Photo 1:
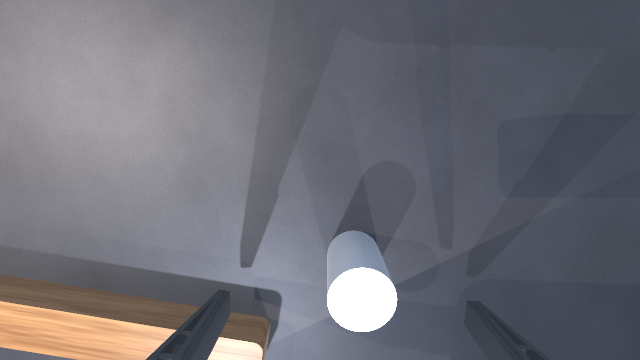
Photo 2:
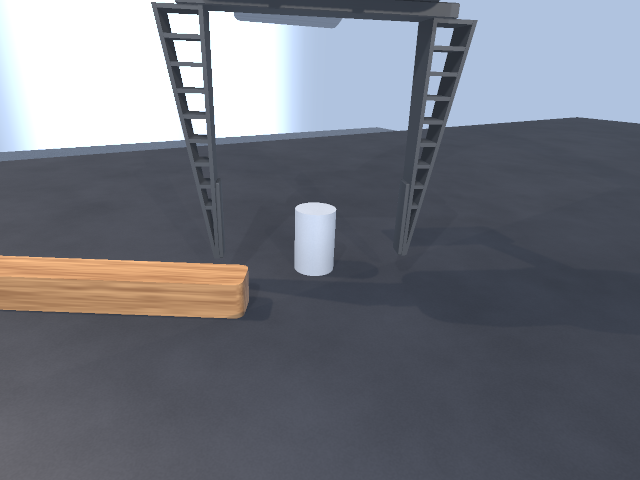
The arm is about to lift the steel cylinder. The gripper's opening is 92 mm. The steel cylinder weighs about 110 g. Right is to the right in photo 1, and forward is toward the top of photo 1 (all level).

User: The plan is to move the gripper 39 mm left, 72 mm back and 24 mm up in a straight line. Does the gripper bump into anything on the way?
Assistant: No.
